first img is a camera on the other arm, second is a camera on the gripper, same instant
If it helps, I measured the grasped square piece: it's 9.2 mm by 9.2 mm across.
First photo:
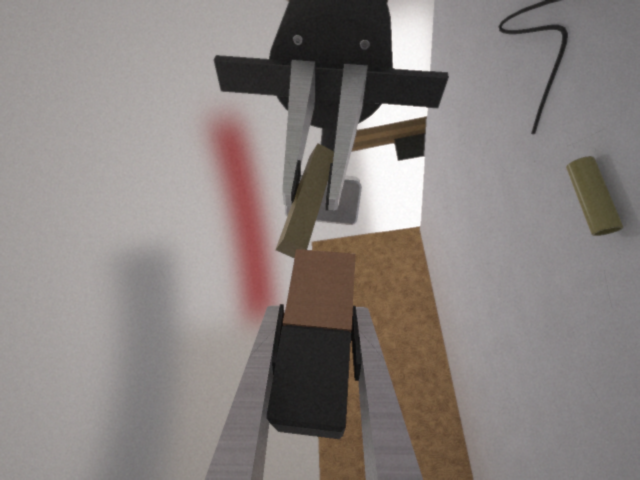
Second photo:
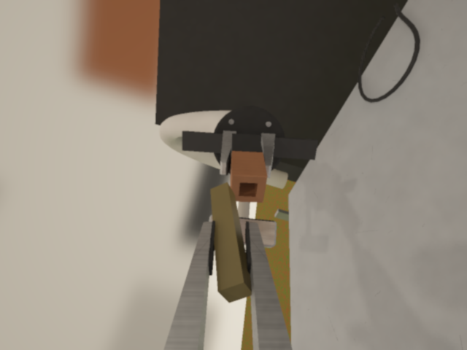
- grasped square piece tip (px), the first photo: (290, 250)
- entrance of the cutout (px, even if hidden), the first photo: (325, 266)
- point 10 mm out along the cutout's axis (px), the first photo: (328, 241)
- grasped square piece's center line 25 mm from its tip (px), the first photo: (307, 199)
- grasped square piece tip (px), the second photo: (222, 191)
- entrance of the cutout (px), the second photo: (248, 189)
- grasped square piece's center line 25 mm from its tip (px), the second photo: (227, 230)
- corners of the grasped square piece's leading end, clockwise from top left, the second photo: (210, 189), (227, 182), (234, 194), (218, 201)
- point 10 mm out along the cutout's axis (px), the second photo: (249, 202)
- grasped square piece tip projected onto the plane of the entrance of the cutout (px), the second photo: (223, 181)
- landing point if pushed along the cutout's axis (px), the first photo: (287, 269)

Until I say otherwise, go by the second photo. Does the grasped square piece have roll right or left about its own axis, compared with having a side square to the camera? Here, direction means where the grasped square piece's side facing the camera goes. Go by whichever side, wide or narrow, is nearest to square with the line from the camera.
left

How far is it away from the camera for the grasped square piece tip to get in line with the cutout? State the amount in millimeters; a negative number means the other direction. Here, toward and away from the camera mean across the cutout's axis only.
+5.7

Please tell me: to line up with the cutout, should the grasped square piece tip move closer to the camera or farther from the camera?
farther

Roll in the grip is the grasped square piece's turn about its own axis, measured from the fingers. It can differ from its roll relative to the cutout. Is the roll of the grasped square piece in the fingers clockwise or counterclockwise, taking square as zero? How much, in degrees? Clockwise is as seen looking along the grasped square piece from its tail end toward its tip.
24.3° counterclockwise

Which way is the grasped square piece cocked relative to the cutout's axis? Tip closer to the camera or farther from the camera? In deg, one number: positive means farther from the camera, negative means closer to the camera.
-0.6

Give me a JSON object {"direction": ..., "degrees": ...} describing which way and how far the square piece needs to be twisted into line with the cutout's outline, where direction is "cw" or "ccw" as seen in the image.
{"direction": "cw", "degrees": 26.7}

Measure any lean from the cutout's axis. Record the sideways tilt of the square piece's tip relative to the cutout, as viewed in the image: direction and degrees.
Left, 6.7°

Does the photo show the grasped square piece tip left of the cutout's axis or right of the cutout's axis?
left

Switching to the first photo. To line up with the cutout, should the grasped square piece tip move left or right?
right

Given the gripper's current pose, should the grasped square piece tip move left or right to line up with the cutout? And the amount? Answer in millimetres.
12.8 mm right
